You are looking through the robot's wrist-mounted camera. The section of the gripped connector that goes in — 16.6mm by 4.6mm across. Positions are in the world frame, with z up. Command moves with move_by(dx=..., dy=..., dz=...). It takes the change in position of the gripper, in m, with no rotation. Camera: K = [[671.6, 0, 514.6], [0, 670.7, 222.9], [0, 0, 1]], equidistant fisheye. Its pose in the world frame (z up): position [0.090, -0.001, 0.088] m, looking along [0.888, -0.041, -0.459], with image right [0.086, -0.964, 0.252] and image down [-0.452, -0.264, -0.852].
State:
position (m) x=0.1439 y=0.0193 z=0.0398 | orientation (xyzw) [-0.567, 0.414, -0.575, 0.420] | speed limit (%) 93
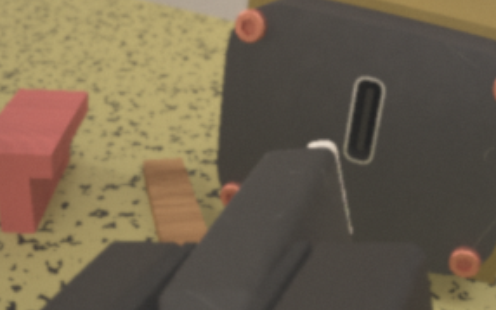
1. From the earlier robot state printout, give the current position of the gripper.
x=0.1439 y=0.0193 z=0.0398
